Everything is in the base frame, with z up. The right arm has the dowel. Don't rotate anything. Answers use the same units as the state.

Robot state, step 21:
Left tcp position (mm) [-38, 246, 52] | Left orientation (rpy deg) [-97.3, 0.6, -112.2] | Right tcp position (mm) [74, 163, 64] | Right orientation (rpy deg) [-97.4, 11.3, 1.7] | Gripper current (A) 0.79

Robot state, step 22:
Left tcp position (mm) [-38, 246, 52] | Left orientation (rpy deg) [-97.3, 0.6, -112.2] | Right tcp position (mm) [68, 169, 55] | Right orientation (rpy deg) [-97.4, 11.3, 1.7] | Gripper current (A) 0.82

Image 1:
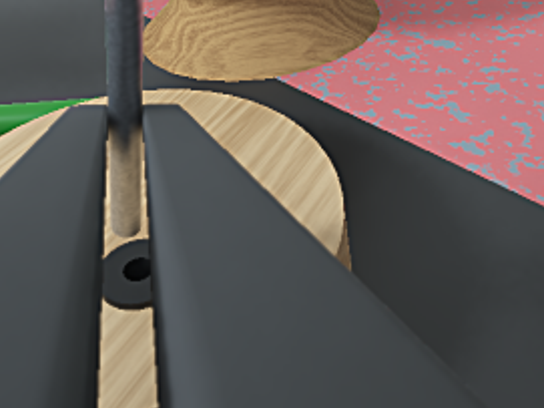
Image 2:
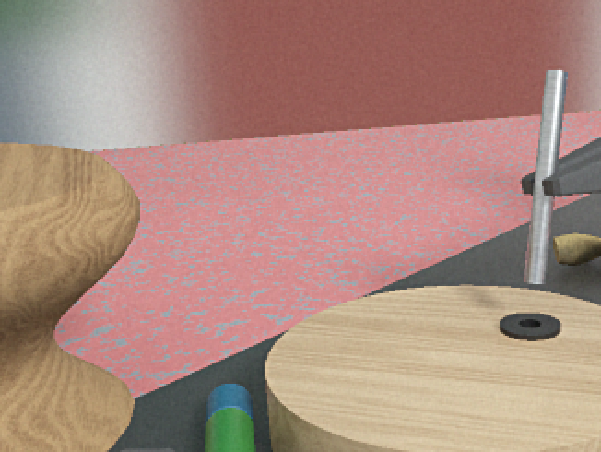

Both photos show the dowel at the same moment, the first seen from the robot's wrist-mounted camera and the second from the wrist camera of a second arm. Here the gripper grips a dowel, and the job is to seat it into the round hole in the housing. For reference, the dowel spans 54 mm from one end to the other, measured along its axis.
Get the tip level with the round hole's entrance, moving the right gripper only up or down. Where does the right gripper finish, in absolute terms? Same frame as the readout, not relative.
[68, 169, 44]
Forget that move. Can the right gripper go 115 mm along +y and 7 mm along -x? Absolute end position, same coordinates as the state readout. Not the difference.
[61, 284, 55]
